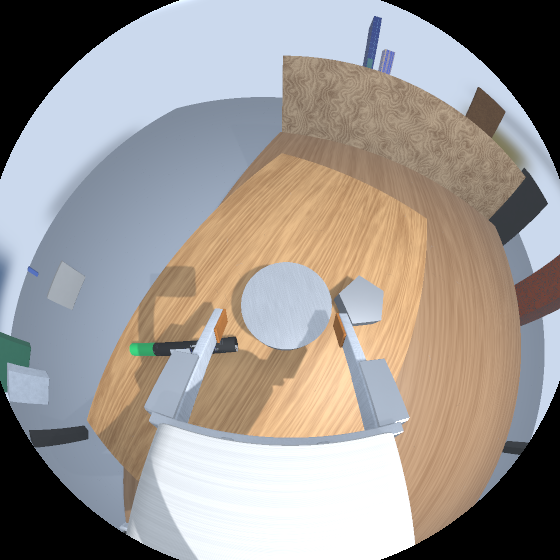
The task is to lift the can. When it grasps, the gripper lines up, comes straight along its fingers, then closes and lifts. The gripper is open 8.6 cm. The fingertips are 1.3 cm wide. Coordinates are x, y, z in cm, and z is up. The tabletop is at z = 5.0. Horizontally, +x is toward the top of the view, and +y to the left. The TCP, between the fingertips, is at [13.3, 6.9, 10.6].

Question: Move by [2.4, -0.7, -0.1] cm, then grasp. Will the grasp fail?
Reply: Yes
